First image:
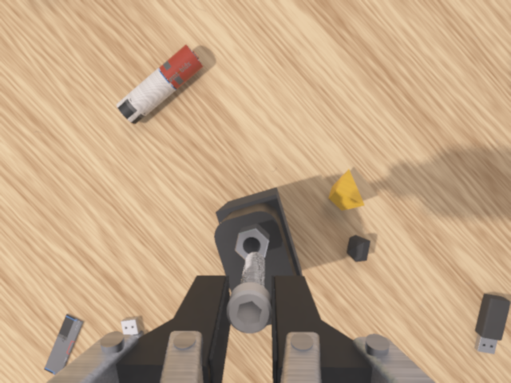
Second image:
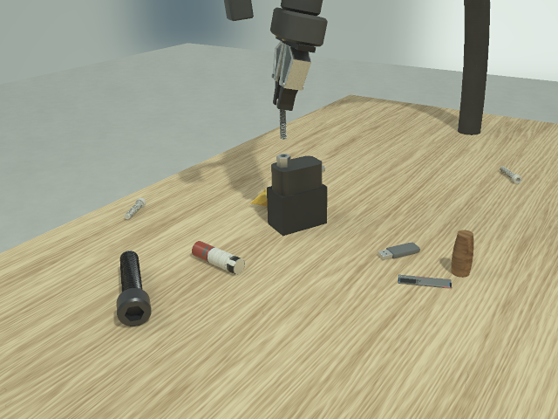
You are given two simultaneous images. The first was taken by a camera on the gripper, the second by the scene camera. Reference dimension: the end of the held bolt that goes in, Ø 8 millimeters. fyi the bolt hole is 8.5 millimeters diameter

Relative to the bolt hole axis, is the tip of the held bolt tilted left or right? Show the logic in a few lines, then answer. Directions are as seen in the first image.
Tip at (255, 261)
30 mm back along its center line: (251, 289)
If it were straight, that would be at (248, 290)
The difference has a component of 3.1 px right
At about 3.14 px/mm, that's 3.1 / 3.14 = 1.0 mm
Its rear end leans asin(1.0 / 30) = 2° that way, so its tip points left
Answer: Left
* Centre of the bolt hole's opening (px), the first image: (251, 245)
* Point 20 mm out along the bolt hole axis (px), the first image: (247, 258)
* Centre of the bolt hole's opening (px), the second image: (283, 155)
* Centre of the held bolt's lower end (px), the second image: (283, 138)
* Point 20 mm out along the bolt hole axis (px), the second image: (283, 139)
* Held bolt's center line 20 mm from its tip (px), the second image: (282, 121)
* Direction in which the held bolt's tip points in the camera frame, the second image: [0.04, 0.92, 0.40]
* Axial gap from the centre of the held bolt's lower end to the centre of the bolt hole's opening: 20.0 mm
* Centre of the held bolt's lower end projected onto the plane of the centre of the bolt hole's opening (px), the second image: (283, 154)
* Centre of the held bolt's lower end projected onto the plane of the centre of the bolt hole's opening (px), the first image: (258, 247)
